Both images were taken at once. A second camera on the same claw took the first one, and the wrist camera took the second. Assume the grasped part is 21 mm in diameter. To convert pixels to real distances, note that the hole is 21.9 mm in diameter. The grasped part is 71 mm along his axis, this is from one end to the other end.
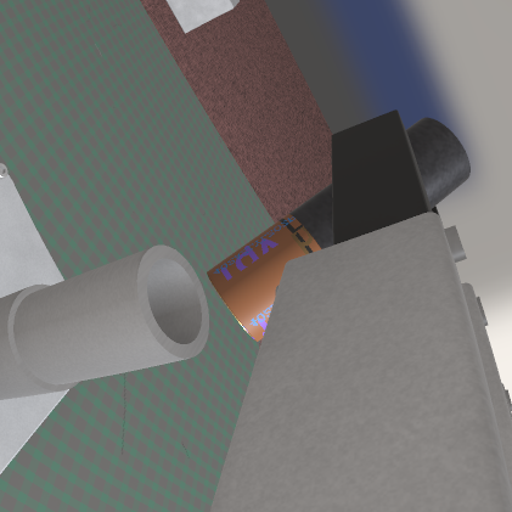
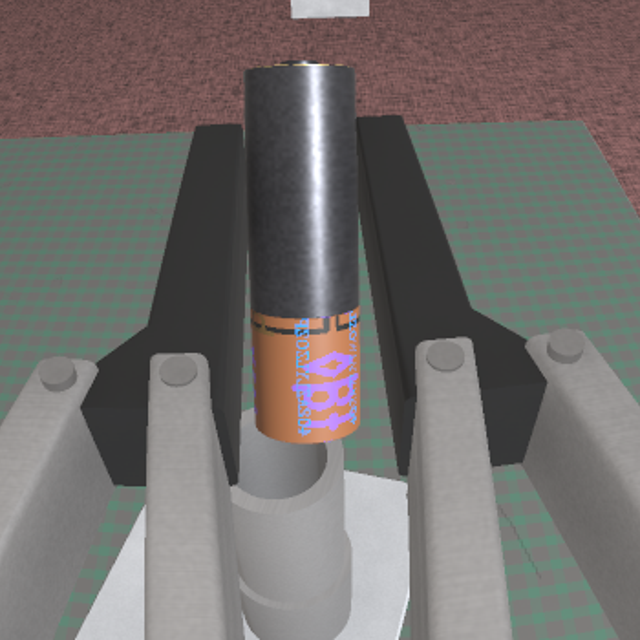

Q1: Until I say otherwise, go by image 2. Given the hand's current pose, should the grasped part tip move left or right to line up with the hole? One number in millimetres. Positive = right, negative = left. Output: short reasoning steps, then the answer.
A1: Leading end at (307, 423), hole at (275, 456)
Gap along the axis ≈ 11.7 mm
Pushed straight in, it lands at (310, 454)
Its miss has a component of 34.0 px right
Scale that way ≈ 4.73 px/mm
Offset = 34.0 / 4.73 = 7.2 mm
Final answer: -7.2

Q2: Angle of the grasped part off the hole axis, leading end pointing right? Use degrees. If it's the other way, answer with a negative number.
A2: -3

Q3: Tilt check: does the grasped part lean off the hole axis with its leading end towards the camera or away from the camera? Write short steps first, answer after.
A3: If it were straight, the grasped part would be seen about 36° from end-on
It's seen about 67° from end-on
Its rear end leans 67 - 36 = 31° away from the camera, so its leading end points towards the camera
Final answer: towards
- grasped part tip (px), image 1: (231, 307)
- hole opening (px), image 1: (176, 300)
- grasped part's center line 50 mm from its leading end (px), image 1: (389, 191)
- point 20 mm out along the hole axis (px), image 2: (268, 399)
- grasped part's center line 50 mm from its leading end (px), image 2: (301, 174)
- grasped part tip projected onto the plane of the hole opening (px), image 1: (192, 318)

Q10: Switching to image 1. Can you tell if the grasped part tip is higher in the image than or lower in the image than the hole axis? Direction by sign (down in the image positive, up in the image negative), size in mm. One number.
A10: 5.4

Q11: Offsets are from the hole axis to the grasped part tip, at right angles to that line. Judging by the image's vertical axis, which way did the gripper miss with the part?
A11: Down
